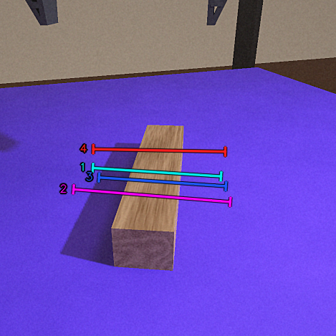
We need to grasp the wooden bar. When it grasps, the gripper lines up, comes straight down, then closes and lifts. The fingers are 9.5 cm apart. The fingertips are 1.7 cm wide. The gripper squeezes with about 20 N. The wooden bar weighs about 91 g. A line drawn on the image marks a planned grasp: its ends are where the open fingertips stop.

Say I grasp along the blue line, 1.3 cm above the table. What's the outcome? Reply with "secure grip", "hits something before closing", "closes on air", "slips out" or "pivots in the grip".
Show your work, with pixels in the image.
Open fingertips: [99, 177] and [225, 186]
Way in: clear.
The fingers overlap it by 1.4 cm from their tips.
Width at the pads: 3.4 cm
Once gripped, the pads press on it head-on.
Weight: about 91 g
Center of mass: [157, 180], 0.1 cm horizontally from the middle of where it's gripped
The pads can hold that.
Answer: secure grip
